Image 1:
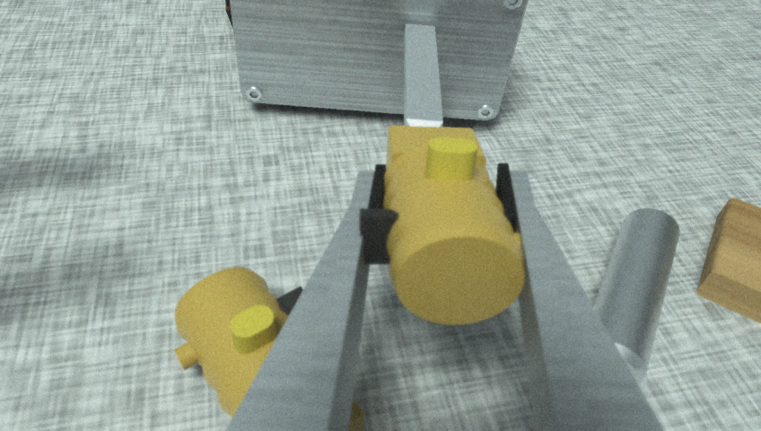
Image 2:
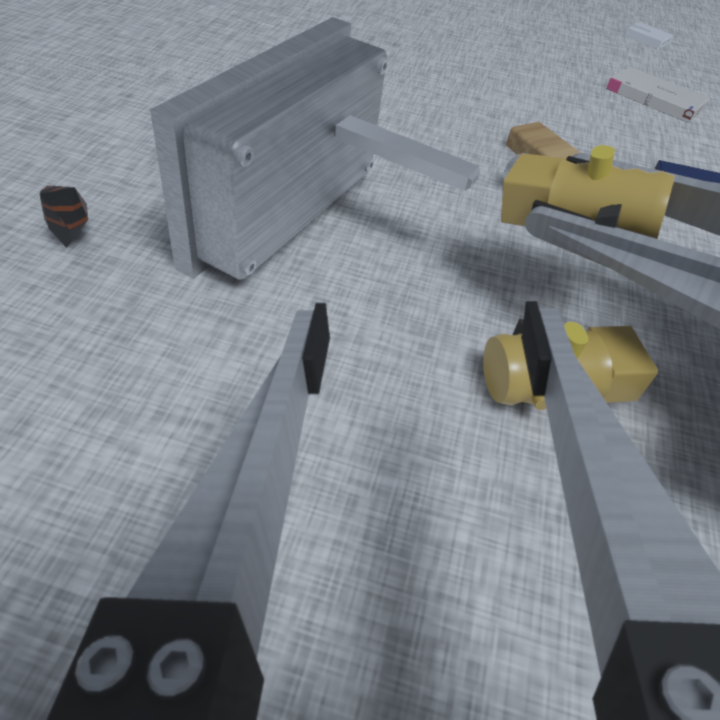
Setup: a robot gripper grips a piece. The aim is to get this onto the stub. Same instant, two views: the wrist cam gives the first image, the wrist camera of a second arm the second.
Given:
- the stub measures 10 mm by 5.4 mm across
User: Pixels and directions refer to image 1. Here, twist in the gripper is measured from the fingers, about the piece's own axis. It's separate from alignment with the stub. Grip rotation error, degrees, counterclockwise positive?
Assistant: -6°
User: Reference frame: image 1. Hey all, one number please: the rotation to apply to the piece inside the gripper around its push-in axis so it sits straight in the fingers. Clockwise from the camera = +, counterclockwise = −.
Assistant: -6°
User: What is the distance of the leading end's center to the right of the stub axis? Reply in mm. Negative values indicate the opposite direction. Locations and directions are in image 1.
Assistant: 1
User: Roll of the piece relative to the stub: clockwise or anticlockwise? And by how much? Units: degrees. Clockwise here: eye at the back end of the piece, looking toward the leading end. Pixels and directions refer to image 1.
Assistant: 1° anticlockwise
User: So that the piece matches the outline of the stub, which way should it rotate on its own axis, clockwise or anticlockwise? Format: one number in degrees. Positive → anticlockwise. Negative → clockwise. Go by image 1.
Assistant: -1
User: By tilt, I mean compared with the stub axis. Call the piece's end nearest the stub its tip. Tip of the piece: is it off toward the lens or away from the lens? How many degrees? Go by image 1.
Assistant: Away from the lens, 13°
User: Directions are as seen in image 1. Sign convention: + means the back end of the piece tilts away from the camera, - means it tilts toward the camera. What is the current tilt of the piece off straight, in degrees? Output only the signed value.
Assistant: -13
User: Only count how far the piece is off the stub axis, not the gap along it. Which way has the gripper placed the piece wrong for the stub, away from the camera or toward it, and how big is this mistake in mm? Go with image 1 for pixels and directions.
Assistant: Toward the camera, 2 mm.
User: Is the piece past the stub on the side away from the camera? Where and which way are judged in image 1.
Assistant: No
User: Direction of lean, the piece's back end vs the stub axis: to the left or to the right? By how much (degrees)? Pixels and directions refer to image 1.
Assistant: 5° right
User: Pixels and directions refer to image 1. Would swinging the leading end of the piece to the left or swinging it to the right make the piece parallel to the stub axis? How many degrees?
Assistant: 5° right
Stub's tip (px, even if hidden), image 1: (423, 131)
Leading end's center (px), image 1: (428, 156)
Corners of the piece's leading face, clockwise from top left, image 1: (388, 124), (474, 127), (465, 186), (384, 184)
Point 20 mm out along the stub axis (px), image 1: (425, 181)
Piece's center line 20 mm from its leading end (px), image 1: (438, 197)
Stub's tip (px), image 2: (475, 179)
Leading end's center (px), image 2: (510, 187)
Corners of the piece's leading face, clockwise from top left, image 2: (521, 152), (518, 194), (500, 223), (503, 179)
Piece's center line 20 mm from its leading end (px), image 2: (569, 195)
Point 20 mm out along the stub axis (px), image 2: (527, 200)
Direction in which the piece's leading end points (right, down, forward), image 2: [-0.89, -0.24, 0.39]
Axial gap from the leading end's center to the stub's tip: 13 mm
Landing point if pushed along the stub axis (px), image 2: (477, 174)
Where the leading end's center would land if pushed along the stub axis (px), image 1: (426, 126)
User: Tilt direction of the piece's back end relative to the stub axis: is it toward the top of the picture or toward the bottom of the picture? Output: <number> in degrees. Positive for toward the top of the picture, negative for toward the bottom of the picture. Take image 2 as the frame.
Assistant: 13
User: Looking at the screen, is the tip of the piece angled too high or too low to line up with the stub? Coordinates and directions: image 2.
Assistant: Too low
